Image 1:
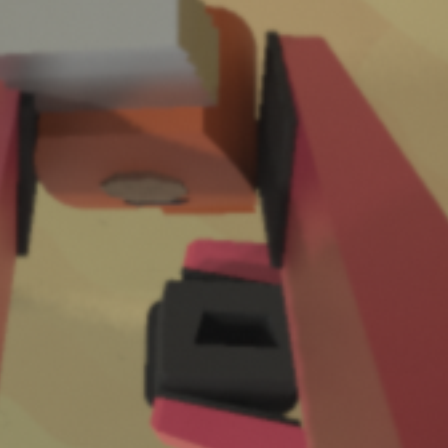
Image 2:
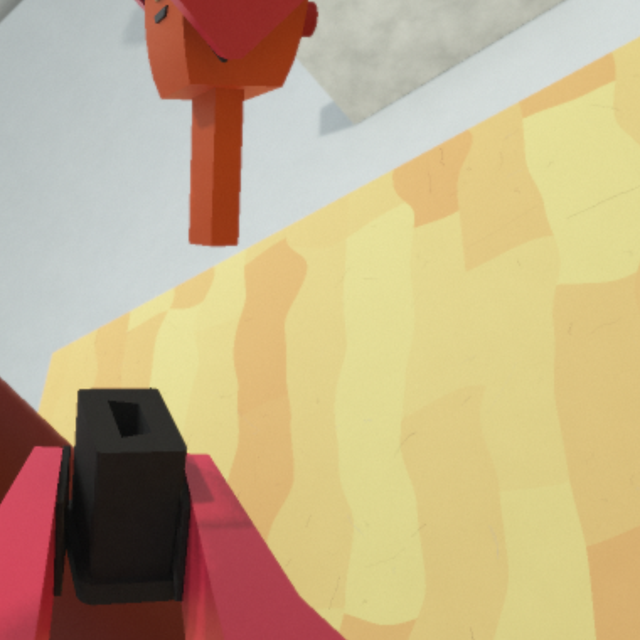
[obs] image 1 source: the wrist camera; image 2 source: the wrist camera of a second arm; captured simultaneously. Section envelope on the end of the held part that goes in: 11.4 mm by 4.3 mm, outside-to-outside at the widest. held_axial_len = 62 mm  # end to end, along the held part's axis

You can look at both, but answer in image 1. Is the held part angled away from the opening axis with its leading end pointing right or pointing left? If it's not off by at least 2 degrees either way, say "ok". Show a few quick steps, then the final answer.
Leading end at (211,198)
50 mm back along its center line: (113,59)
If it were straight, that would be at (257,50)
The difference has a component of 143.0 px left
At about 10.97 px/mm, that's 143.0 / 10.97 = 13.0 mm
Its tail end leans asin(13.0 / 50) = 15° that way, so its leading end points right
Answer: right

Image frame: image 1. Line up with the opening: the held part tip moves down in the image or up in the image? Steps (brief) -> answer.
Leading end at (211,198), opening at (236,329)
Gap along the axis ≈ 24.7 mm
Pushed straight in, it lands at (197,245)
Its miss has a component of 83.7 px up in the image
Scale that way ≈ 7.22 px/mm
Offset = 83.7 / 7.22 = 11.6 mm
Answer: down

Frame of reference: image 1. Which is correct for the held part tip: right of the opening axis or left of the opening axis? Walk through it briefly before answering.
Leading end at (211,198), opening at (236,329)
Gap along the axis ≈ 24.7 mm
Pushed straight in, it lands at (197,245)
Its miss has a component of 37.5 px left
Scale that way ≈ 7.23 px/mm
Offset = 37.5 / 7.23 = 5.2 mm
Answer: left
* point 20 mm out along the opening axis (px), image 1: (252,299)
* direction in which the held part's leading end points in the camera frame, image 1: [0.24, 0.37, 0.90]
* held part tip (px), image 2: (213,245)
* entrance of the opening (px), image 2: (129,418)
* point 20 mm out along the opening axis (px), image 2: (141,289)
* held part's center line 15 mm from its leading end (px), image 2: (217,135)
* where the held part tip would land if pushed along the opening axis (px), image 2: (194,399)

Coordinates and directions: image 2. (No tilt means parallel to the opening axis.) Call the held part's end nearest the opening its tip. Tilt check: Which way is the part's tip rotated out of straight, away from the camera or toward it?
The tip is rotated 14° toward the camera.

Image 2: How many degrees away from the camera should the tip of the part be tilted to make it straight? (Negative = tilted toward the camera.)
14°
